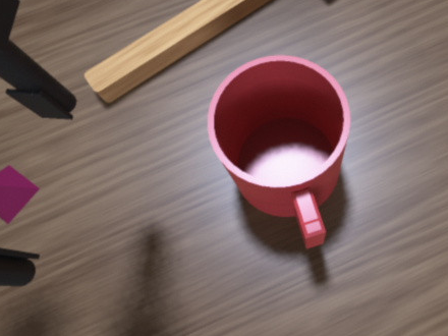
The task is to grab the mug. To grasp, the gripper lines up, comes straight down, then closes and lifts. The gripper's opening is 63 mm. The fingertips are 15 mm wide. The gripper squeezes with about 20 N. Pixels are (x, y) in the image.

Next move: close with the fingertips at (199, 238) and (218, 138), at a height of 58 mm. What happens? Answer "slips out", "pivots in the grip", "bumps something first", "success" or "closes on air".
bumps something first
